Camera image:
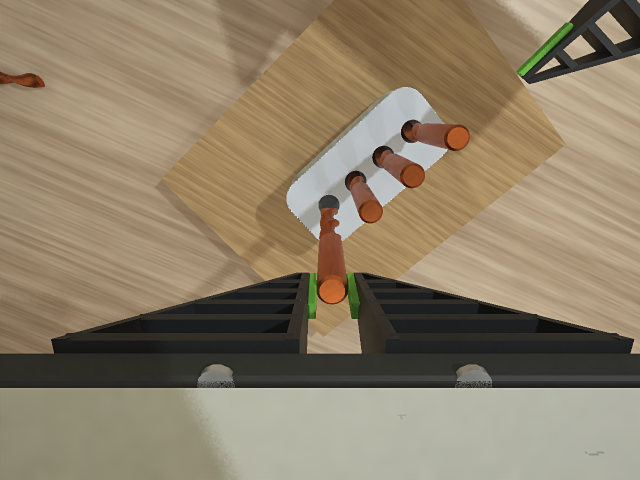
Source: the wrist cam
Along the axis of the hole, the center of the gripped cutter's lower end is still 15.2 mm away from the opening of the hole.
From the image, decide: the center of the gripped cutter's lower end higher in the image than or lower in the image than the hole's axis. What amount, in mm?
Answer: higher, 0.2 mm
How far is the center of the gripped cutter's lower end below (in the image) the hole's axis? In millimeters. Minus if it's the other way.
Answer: -0.2
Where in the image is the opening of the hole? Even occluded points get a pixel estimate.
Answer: (329, 205)
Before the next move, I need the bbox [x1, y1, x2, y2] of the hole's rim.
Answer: [318, 194, 339, 215]
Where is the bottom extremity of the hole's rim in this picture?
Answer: (328, 215)
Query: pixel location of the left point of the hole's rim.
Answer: (318, 205)
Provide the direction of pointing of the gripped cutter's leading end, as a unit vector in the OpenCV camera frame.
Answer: [0.01, -0.30, 0.95]
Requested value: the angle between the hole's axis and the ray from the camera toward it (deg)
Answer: 12°
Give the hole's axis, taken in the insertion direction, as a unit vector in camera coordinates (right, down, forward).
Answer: [0.01, -0.30, 0.95]
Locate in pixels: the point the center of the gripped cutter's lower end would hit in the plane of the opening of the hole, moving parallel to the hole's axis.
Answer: (328, 204)
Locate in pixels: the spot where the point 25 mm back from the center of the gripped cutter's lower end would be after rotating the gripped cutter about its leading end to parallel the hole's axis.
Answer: (330, 225)
